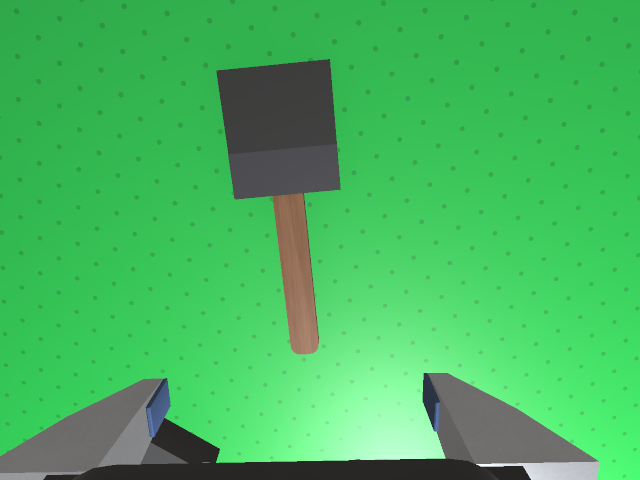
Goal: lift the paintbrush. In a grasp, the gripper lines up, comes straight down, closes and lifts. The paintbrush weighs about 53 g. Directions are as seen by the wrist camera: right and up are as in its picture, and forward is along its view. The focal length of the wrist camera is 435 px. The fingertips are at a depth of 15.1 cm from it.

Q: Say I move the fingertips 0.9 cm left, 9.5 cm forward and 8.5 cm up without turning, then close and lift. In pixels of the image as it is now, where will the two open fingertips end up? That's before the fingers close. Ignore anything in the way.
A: (211, 183) and (367, 179)

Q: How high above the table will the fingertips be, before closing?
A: 1.8 cm

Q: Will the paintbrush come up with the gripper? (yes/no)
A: no

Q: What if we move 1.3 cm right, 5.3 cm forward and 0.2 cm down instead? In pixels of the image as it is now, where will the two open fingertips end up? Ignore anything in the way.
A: (235, 355) and (422, 351)

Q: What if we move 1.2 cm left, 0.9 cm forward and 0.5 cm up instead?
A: (144, 369) and (384, 364)

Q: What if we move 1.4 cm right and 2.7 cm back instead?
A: (183, 425) and (492, 419)

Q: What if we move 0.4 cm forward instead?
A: (172, 388) and (420, 383)

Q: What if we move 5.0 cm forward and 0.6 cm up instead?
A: (206, 342) and (397, 338)

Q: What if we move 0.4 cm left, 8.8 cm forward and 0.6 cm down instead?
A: (218, 346) and (378, 343)

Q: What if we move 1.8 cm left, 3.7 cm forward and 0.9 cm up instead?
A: (157, 342) and (361, 337)
